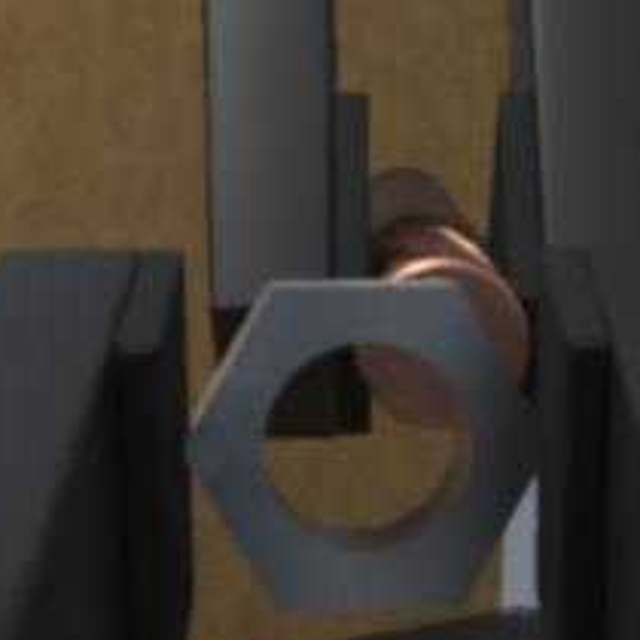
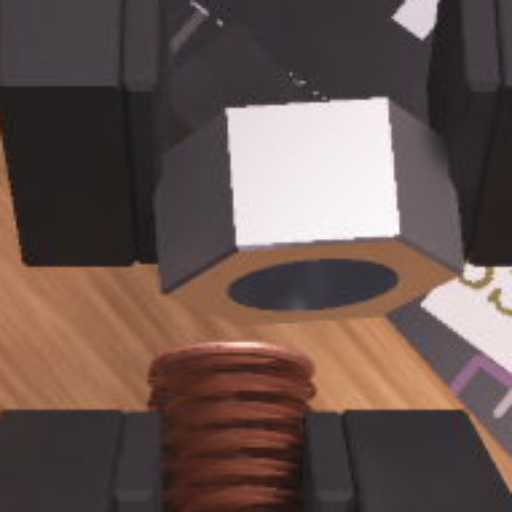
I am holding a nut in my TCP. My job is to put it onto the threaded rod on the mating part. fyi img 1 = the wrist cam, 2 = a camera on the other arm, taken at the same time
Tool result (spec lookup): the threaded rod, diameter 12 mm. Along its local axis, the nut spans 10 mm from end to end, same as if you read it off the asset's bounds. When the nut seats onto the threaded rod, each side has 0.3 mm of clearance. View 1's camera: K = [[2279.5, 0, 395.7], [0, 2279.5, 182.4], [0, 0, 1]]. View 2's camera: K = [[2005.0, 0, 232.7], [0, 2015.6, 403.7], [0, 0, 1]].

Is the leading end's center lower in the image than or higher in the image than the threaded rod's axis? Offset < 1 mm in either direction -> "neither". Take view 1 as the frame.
lower
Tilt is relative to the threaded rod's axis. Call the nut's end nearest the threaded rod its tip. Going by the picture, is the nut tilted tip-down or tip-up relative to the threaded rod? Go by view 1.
tip-down
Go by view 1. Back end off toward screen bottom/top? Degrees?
Toward screen top, 3°
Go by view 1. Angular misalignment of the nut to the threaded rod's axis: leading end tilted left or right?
left
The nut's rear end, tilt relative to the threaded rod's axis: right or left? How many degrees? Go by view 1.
right, 4°
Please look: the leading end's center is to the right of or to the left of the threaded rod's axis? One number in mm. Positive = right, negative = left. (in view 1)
-5.8
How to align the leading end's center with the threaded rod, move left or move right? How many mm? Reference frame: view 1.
right, 5.8 mm
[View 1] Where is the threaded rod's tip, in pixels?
(443, 345)
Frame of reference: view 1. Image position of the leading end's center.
(356, 431)
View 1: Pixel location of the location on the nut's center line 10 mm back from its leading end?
(367, 447)
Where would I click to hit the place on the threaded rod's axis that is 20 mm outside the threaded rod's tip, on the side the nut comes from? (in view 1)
(456, 384)
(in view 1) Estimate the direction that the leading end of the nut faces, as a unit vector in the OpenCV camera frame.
[-0.08, 0.01, 1.00]
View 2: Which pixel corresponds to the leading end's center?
(312, 286)
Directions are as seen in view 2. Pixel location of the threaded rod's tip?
(231, 363)
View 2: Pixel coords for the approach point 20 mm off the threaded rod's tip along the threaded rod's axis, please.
(232, 98)
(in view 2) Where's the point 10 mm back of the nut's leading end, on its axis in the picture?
(302, 155)
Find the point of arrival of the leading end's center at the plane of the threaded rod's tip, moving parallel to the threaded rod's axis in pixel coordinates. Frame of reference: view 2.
(314, 383)
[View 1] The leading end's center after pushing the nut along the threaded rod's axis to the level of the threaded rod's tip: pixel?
(356, 414)
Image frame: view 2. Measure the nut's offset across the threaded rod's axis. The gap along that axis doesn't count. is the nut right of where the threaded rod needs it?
yes
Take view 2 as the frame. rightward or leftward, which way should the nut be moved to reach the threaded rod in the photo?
leftward
